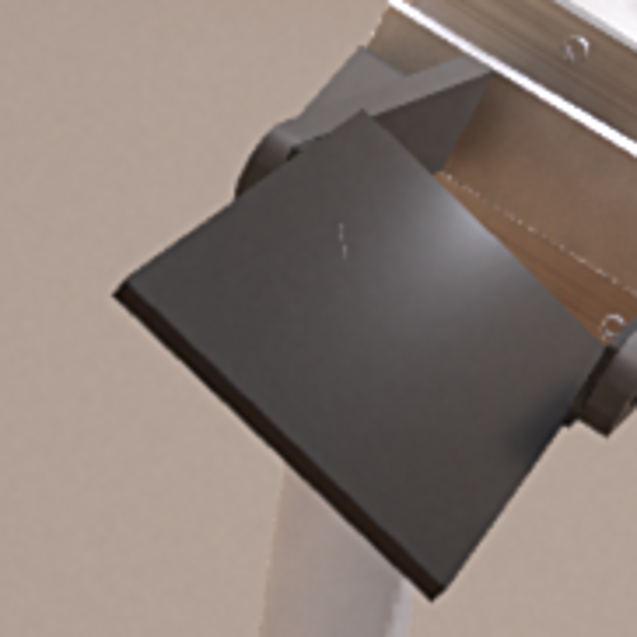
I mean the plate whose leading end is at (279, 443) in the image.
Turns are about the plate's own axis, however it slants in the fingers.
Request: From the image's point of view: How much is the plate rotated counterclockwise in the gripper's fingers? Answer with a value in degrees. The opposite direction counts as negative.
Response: -15
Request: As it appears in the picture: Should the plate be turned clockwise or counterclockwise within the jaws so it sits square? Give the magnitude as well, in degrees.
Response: 15° counterclockwise
